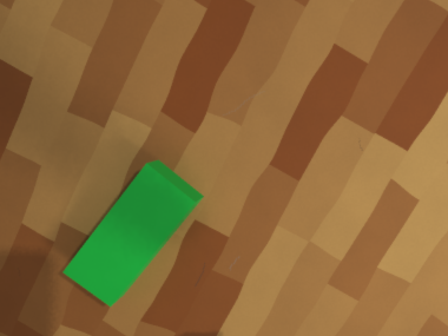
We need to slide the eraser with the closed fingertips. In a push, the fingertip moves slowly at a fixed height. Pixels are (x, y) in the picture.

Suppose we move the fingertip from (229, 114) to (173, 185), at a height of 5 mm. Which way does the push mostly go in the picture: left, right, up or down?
down

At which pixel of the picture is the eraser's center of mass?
(134, 233)

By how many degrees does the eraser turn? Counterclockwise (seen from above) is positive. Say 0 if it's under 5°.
0
